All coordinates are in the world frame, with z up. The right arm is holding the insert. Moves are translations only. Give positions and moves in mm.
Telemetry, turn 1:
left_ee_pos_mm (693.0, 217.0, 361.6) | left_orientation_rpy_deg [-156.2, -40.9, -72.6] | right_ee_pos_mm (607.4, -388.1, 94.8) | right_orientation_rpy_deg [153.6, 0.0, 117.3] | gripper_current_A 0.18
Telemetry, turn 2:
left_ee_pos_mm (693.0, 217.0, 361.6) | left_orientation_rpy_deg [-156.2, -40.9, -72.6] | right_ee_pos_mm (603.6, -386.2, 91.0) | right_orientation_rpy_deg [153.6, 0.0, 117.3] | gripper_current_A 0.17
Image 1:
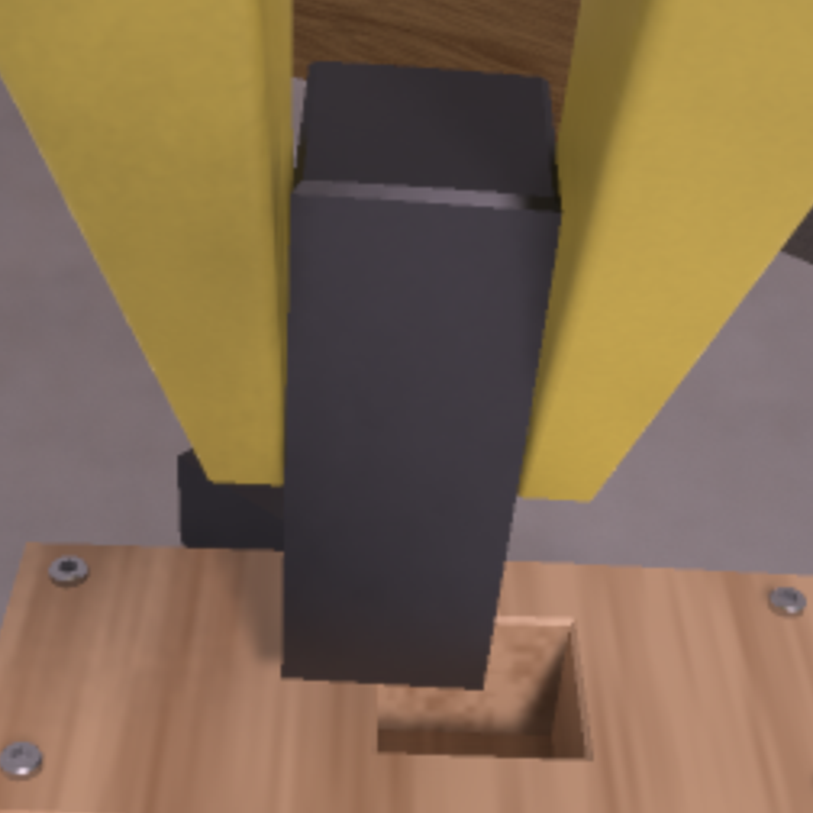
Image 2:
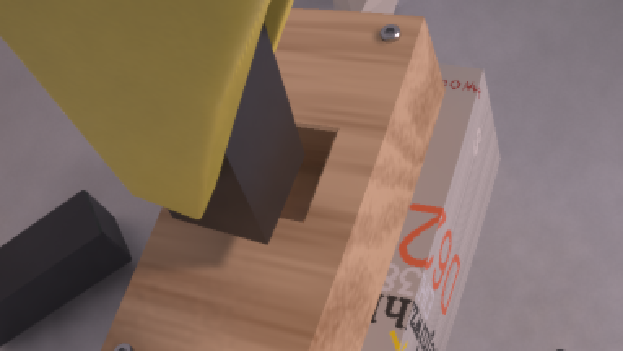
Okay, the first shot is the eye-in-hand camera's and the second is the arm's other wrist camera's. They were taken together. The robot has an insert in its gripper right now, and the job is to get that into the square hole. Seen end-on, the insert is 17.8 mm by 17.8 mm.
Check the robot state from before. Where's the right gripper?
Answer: (603.6, -386.2, 91.0)

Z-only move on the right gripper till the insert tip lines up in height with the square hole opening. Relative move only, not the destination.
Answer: (0.0, 0.0, -8.4)
